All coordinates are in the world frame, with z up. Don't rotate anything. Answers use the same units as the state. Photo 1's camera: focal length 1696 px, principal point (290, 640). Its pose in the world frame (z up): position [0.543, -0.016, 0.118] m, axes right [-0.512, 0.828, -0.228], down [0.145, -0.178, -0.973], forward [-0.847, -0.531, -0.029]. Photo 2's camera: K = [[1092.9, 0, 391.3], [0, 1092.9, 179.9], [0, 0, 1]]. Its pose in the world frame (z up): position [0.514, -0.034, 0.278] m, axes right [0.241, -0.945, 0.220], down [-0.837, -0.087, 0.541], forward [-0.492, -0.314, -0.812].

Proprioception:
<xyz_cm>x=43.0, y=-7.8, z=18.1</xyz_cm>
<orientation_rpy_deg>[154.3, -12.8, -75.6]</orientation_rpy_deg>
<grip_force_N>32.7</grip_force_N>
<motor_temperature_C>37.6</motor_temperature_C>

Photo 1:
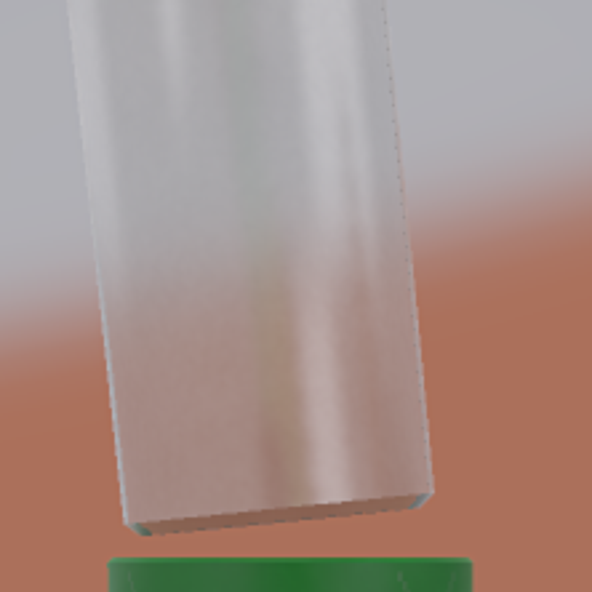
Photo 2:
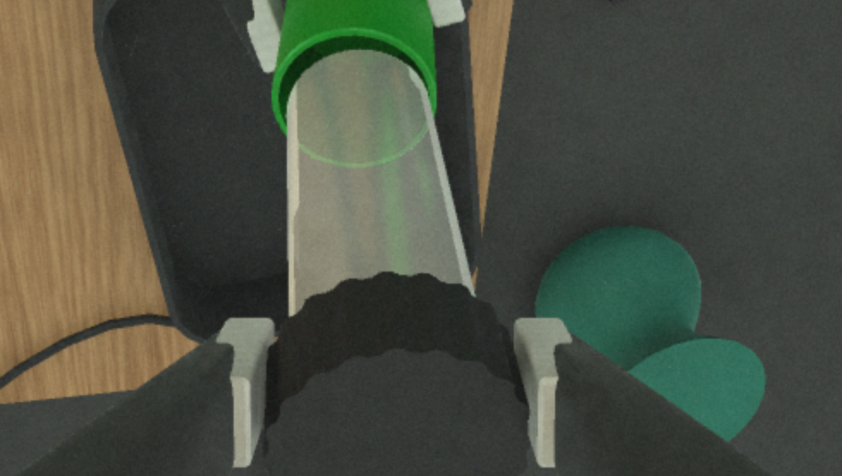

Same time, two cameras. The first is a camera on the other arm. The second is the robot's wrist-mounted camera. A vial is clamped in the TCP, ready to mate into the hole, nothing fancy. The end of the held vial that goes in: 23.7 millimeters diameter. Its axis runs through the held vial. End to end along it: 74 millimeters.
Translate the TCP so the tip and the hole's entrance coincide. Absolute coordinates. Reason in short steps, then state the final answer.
Now at x=43.0, y=-7.8, z=18.1
Move by x=0.0, y=0.0, z=-0.3
x: 43.0 + 0.0 = 43.0
y: -7.8 + 0.0 = -7.8
z: 18.1 - 0.3 = 17.8
Final answer: x=43.0, y=-7.8, z=17.8
